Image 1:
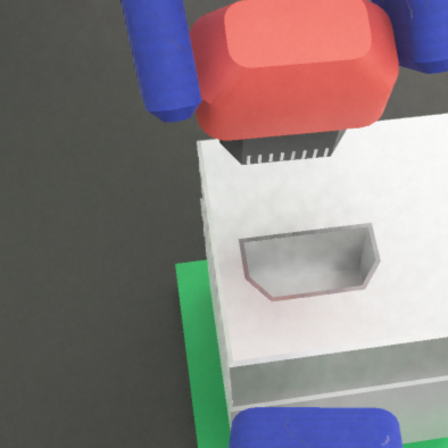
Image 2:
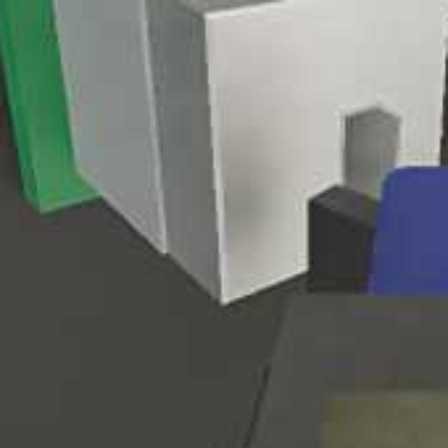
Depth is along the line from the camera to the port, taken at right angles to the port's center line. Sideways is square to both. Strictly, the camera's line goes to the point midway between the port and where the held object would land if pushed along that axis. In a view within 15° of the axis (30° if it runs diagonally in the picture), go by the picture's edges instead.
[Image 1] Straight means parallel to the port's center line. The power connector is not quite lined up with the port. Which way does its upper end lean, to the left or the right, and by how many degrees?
To the right, 3°
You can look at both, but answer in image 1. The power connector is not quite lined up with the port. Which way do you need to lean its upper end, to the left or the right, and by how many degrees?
To the left, 3°
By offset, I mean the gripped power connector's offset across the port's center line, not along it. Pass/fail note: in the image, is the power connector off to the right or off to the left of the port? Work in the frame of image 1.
Off to the left
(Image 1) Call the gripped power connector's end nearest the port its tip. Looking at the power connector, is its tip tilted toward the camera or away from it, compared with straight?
away
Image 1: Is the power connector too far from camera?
Yes
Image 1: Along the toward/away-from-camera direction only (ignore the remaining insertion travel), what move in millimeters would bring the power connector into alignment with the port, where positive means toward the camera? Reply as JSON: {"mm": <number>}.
{"mm": 17}
